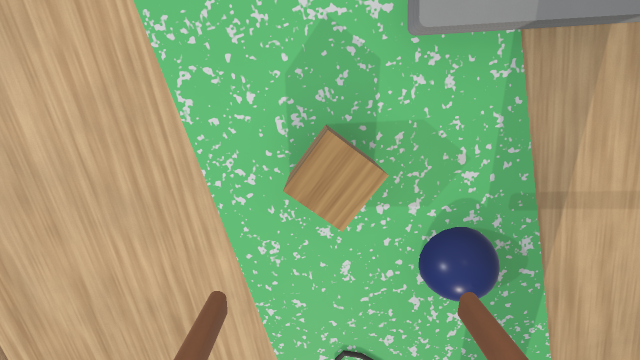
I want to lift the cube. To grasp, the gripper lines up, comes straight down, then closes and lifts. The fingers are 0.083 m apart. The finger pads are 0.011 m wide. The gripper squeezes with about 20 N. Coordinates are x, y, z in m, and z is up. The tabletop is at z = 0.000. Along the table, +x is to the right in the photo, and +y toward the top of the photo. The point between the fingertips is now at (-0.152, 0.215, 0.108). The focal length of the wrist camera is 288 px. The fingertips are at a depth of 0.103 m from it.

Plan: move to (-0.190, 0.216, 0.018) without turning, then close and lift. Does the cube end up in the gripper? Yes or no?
No

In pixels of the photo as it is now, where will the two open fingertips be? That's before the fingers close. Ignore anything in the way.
(209, 210) and (336, 211)

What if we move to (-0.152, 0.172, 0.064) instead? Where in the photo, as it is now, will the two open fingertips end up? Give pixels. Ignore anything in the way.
(258, 317) and (410, 318)

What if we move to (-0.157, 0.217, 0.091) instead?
(225, 271) and (426, 273)
